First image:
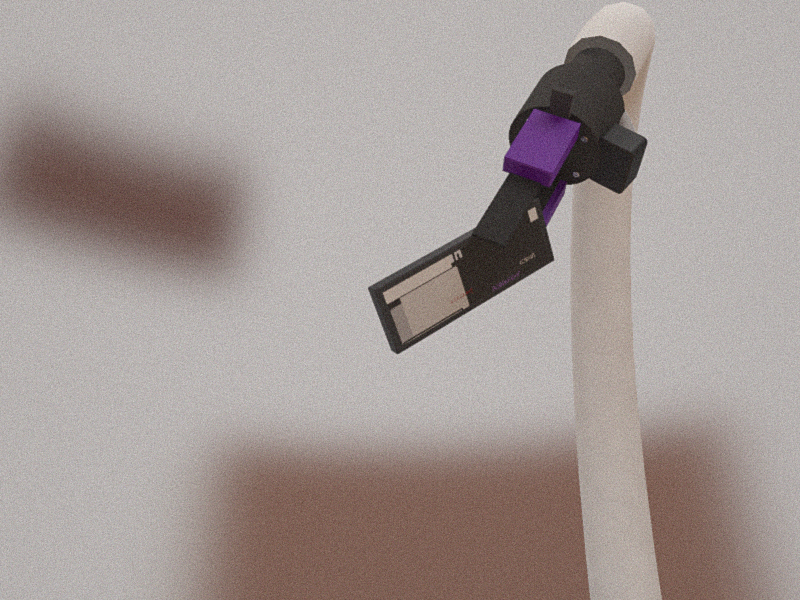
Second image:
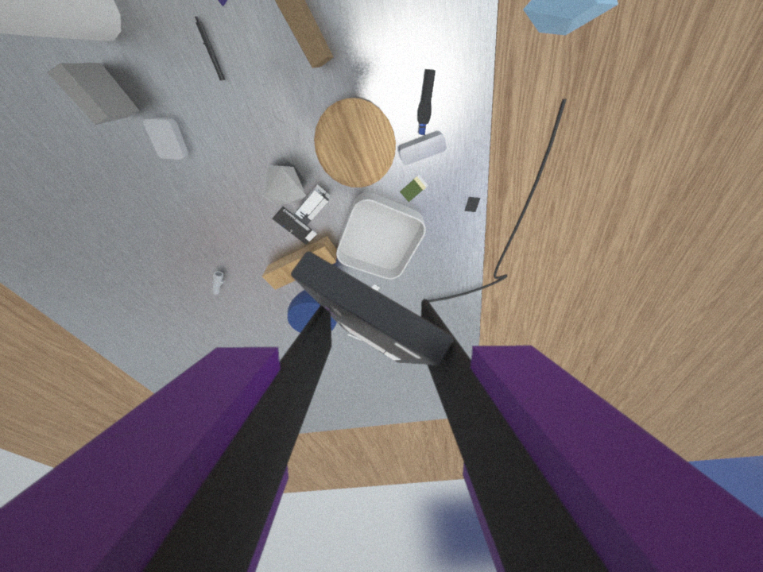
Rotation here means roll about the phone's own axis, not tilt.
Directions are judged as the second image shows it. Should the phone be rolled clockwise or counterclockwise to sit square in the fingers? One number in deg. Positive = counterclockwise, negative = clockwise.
31.6
